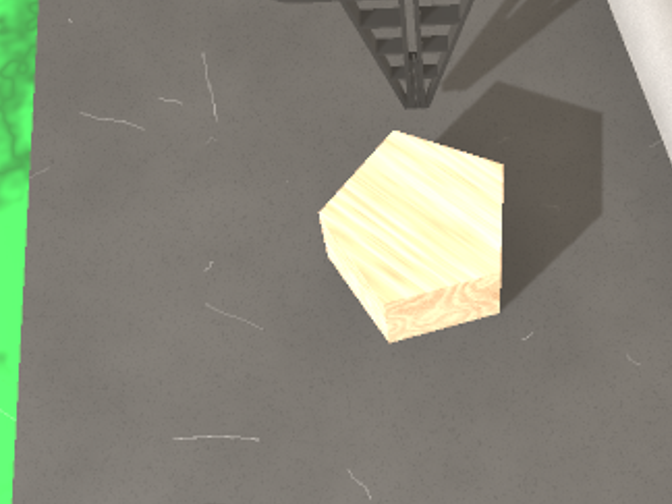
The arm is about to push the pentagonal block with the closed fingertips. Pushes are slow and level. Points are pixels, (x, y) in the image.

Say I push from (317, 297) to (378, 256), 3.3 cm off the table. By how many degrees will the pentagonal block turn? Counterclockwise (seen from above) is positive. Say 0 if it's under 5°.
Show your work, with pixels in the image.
In the image, it goes mostly right.
The center of mass is at (421, 237). Projected to the push's height, it's at (420, 226).
The push's line passes through the center of mass.
Pushing right, through the center of mass, slides it with almost no turn.
Answer: 0
